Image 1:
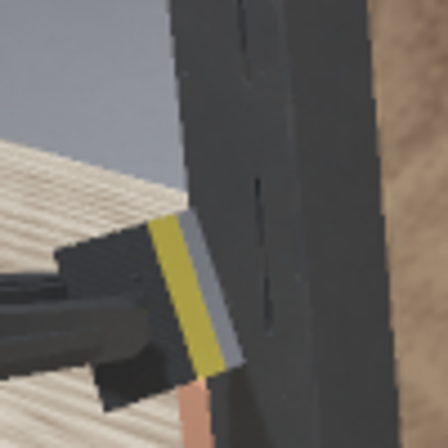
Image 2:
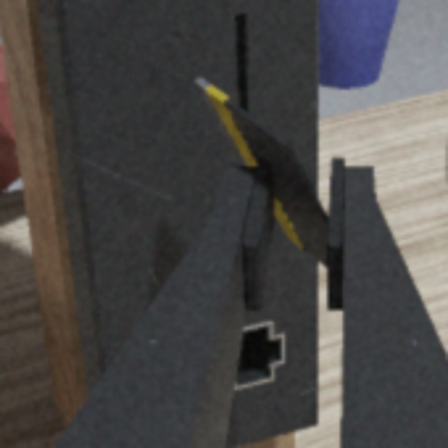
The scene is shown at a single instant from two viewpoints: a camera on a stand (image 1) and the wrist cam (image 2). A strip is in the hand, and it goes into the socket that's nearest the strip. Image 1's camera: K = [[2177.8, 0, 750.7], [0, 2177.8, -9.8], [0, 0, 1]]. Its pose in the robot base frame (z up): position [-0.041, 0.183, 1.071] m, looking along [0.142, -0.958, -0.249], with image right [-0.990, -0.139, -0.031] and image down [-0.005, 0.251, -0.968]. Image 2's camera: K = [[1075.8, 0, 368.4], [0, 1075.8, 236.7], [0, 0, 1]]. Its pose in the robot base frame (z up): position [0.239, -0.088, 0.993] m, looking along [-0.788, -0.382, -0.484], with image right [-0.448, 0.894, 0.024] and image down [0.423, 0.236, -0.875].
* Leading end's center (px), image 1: (217, 285)
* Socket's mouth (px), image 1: (262, 255)
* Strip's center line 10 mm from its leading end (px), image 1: (171, 301)
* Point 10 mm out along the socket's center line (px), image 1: (214, 270)
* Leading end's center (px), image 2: (240, 156)
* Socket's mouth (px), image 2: (243, 108)
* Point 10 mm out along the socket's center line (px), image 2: (265, 131)
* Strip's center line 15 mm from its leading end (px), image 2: (284, 191)
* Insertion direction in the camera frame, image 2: [-0.42, -0.45, 0.79]
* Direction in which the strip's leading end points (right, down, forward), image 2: [-0.52, -0.39, 0.76]
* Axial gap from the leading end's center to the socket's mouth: 7.8 mm
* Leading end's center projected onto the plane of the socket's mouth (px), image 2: (224, 137)
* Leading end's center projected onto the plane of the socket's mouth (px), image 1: (254, 273)
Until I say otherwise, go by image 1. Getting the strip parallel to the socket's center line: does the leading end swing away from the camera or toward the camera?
Toward
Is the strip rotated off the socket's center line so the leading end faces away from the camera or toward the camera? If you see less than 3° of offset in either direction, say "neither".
Away
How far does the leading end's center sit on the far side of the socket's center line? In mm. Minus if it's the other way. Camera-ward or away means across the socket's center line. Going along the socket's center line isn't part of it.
5.0
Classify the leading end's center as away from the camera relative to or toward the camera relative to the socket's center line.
Away
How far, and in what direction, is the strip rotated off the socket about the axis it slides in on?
25 degrees counterclockwise
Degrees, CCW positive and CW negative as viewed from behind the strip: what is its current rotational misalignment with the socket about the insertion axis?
25°
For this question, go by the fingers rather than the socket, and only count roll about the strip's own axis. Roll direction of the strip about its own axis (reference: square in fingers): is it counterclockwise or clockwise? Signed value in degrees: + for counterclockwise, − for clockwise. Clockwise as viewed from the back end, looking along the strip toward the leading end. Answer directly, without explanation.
25
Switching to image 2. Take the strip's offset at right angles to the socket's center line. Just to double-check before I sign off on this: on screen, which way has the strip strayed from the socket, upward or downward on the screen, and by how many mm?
Downward, 4.4 mm
